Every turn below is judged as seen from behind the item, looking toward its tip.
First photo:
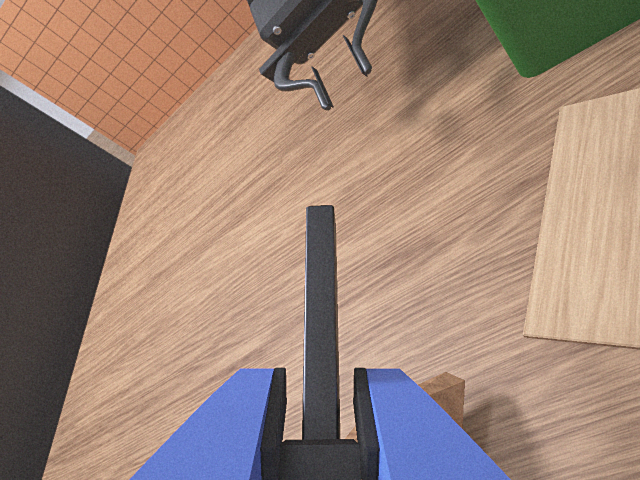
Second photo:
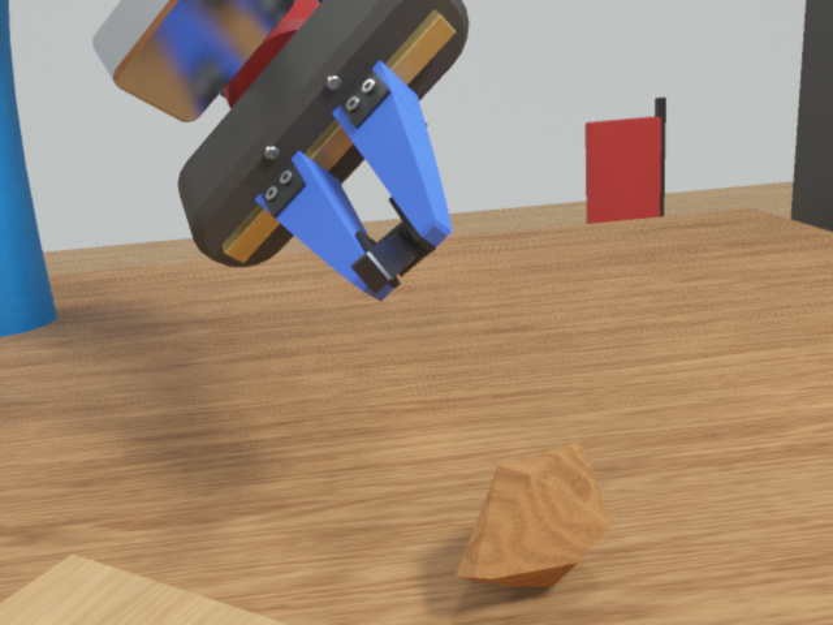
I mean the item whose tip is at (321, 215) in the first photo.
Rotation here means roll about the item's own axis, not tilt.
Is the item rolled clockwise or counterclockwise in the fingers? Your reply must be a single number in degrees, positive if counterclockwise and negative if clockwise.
4.9

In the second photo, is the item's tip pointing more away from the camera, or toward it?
Toward

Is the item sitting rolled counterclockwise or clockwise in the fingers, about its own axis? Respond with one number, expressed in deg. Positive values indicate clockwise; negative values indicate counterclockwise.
-4.9

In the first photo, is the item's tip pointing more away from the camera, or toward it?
Away
